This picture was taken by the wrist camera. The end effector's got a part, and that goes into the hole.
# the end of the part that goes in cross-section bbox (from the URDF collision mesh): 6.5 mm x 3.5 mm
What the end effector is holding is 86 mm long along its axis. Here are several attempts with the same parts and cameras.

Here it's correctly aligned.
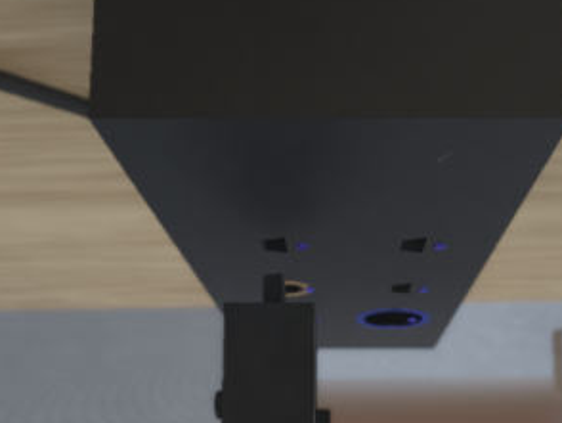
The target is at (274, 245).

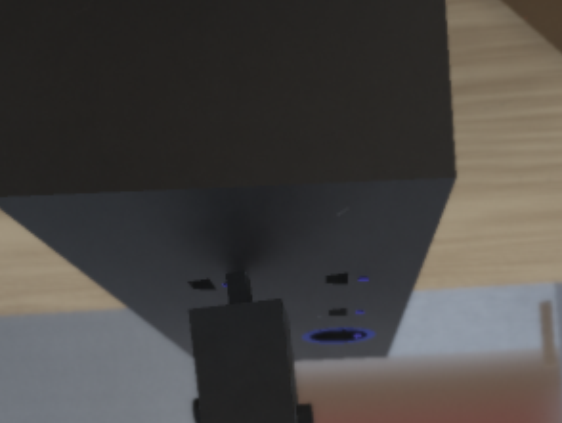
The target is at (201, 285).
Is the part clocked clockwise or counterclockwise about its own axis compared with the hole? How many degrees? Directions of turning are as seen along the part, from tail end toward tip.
0°
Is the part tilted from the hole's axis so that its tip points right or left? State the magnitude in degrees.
5° left
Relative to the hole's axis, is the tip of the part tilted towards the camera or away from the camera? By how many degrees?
2° towards
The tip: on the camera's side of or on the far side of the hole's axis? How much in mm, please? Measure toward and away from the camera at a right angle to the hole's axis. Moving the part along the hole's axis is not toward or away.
9 mm to the camera's side
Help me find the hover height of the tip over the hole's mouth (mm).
1

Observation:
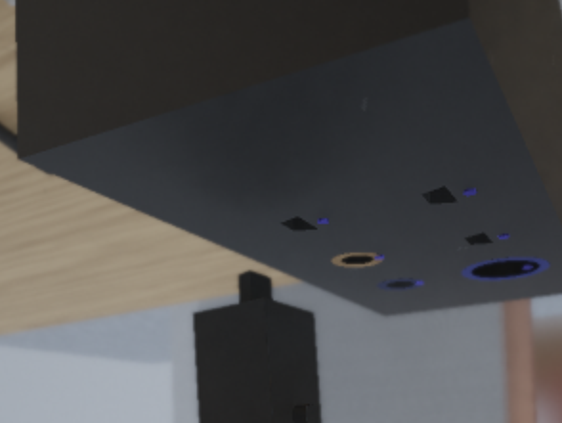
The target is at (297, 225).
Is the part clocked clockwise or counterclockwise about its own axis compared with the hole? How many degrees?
3° counterclockwise
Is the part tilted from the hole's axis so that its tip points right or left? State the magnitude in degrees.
2° left
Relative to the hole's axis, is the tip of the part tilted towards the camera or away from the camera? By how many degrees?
1° away
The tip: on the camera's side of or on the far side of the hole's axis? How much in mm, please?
4 mm to the far side
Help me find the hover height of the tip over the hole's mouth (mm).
8

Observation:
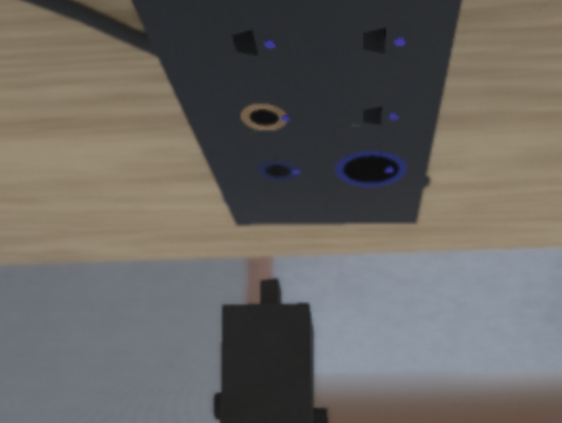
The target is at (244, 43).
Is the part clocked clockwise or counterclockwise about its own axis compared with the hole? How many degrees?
1° clockwise
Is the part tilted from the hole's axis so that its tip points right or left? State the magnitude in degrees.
1° left
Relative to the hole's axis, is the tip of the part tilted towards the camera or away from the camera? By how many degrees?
4° away
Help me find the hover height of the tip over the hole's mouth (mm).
48
